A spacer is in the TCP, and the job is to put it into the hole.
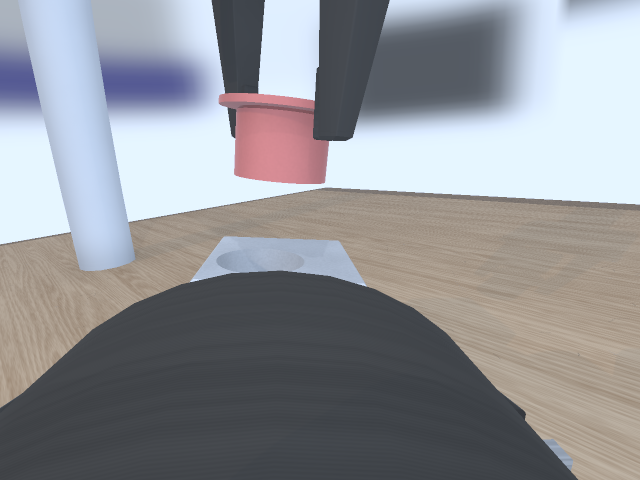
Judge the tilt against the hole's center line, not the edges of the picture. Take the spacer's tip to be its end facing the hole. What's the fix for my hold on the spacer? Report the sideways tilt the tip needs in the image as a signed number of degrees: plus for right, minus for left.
1.8°

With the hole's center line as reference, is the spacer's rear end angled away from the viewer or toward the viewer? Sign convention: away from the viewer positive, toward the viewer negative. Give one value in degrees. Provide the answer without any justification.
-1.4
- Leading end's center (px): [280, 177]
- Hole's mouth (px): [261, 259]
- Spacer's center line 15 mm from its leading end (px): [283, 127]
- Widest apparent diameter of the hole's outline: 88 px
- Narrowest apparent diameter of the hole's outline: 26 px
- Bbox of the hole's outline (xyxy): [216, 248, 304, 274]
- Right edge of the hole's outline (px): [304, 260]
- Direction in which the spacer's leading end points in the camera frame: [-0.10, 0.96, 0.25]
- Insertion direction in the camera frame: [-0.06, 0.97, 0.23]
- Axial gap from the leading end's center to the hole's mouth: 27.2 mm
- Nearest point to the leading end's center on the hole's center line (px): [263, 176]
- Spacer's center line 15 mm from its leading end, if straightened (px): [282, 127]
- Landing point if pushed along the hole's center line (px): [277, 261]
